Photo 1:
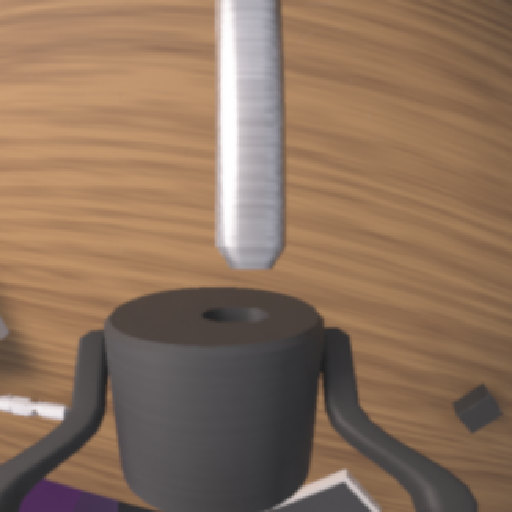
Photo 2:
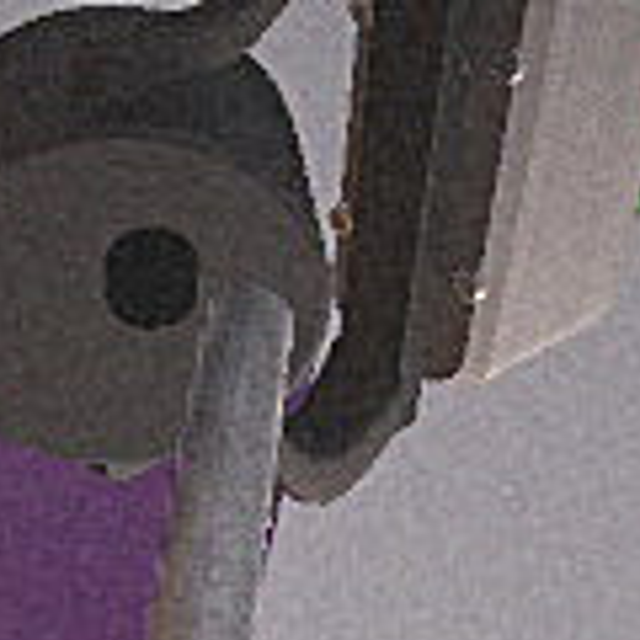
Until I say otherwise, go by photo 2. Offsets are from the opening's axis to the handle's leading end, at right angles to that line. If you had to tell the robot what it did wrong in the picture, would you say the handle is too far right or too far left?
I'd say it's too far right.
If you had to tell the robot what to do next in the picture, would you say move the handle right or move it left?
I'd say move it left.
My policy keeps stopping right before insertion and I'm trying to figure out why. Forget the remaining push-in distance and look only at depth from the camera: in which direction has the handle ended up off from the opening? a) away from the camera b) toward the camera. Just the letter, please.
b
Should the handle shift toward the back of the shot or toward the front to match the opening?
Toward the back
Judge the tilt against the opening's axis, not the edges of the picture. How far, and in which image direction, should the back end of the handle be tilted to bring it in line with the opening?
8.7° to the right
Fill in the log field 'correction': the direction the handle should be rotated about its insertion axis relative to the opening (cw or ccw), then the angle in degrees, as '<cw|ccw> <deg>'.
ccw 4.2
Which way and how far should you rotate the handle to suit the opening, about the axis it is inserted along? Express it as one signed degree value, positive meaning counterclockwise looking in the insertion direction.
+4.2°
